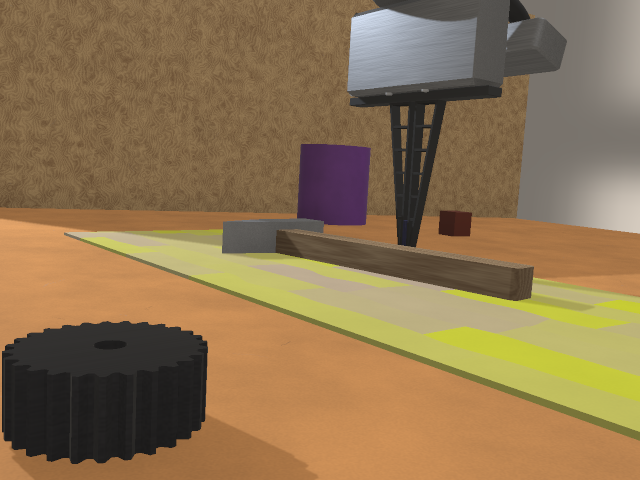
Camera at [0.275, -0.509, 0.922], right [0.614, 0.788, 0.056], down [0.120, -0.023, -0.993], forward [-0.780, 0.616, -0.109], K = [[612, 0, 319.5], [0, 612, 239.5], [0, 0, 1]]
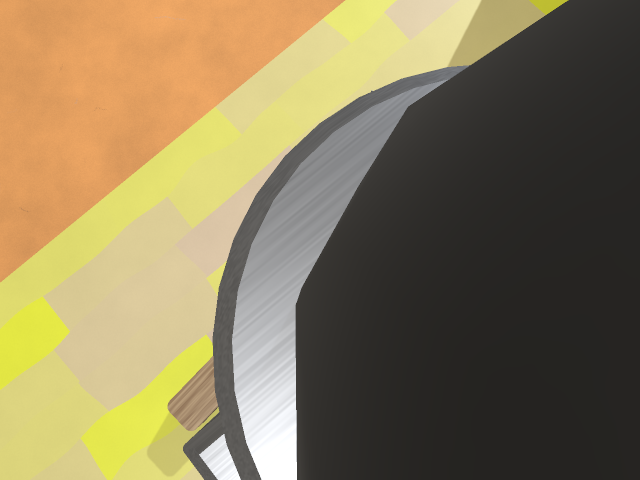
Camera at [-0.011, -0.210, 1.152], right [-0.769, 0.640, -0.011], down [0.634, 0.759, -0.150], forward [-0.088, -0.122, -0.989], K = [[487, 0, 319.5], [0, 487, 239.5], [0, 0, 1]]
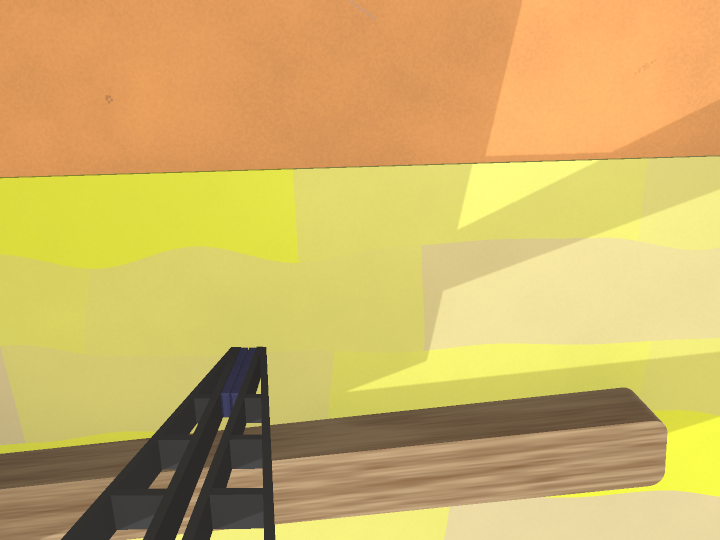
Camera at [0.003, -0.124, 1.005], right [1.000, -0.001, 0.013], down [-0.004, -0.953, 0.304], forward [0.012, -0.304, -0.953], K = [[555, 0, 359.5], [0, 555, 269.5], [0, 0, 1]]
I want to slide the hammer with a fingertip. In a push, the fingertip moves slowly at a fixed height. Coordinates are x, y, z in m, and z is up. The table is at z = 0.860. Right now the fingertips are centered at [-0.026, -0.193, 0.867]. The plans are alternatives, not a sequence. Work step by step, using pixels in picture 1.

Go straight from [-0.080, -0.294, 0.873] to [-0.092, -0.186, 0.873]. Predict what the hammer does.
Center of mass: [291, 237]
Path: [244, 241] to [352, 236]
Looking along the push, its line passes 0.020 m right of the center of mass.
Pushing on the right turns it counterclockwise.
Answer: It slides, and turns counterclockwise by about 65° (seen from above).

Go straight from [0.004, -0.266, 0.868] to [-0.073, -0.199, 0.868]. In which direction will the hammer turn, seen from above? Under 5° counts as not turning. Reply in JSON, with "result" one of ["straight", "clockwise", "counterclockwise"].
Center of mass: [291, 237]
Path: [356, 265] to [356, 245]
Looking along the push, its line passes 0.050 m right of the center of mass.
Pushing on the right turns it counterclockwise.
Answer: {"result": "counterclockwise"}

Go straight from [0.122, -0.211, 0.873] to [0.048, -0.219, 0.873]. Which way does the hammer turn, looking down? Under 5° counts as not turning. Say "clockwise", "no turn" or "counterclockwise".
Center of mass: [291, 237]
Path: [594, 285] to [466, 264]
The line of the push goes through the center of mass.
That leaves almost no lever to turn it.
Answer: no turn

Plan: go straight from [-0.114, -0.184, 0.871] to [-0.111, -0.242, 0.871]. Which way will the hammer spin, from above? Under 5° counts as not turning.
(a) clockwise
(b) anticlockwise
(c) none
Center of mass: [291, 237]
Path: [337, 236] to [281, 237]
Looking along the push, its line passes 0.005 m right of the center of mass.
Pushing on the right turns it counterclockwise.
Answer: b
